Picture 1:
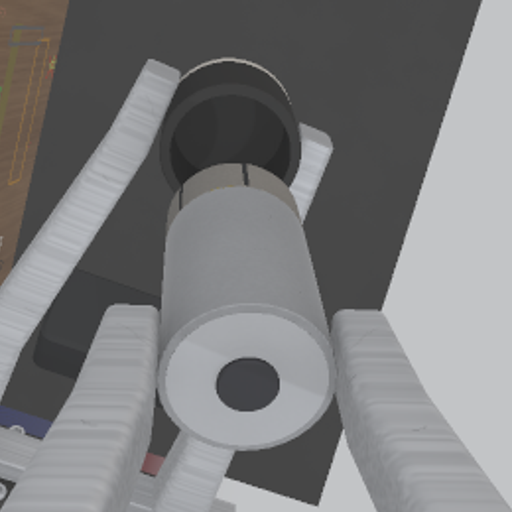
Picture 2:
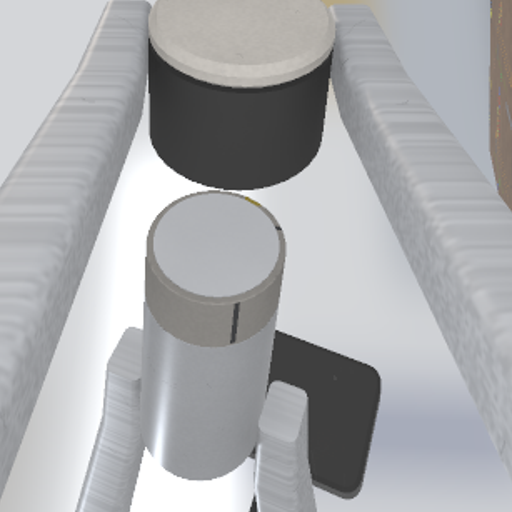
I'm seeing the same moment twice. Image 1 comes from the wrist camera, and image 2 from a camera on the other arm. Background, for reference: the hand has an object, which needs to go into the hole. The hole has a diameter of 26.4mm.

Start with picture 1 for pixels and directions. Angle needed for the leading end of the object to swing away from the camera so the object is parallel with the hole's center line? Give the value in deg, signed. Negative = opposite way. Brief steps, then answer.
If it were straight, the object would be seen about 25° from end-on
It's seen about 27° from end-on
Its back end leans 27 - 25 = 2° farther from the camera, so its leading end points closer to the camera
Answer: 2
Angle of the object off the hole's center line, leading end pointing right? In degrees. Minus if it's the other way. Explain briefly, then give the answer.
Leading end at (233, 223)
50 mm back along its center line: (247, 382)
If it were straight, that would be at (241, 371)
The difference has a component of 5.4 px right
At about 7.03 px/mm, that's 5.4 / 7.03 = 0.8 mm
Its back end leans asin(0.8 / 50) = 1° that way, so its leading end points left
Answer: -1
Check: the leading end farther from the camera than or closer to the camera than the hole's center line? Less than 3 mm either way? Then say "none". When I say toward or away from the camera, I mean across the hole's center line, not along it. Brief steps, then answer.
Picture 1: leading end at (233, 223), hole at (230, 153)
Picture 2: leading end at (216, 240), hole at (236, 125)
Let g be the gap along the axis, d the offset away from picture 1's camera, and s the offset to the right in picture 1
s ≈ -0.2 mm
In picture 1 it looks 13.7 mm out along the axis: 0.34 g + 0.94 d = 13.7
In picture 2 it looks 20.6 mm out along the axis: 0.75 g + 0.61 d - 0.26 s = 20.6
Solving: g = 22.0 mm, d = 6.6 mm
Answer: Farther
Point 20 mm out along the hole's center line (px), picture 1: (232, 188)
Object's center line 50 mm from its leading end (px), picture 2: (201, 413)
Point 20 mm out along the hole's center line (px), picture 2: (231, 207)
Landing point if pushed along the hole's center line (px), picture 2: (221, 148)
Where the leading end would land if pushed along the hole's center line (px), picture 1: (231, 180)
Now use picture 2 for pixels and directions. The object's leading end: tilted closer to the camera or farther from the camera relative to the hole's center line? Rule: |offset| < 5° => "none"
none
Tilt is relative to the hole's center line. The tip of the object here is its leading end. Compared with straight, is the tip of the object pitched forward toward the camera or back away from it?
The tip is pitched back away from the camera.
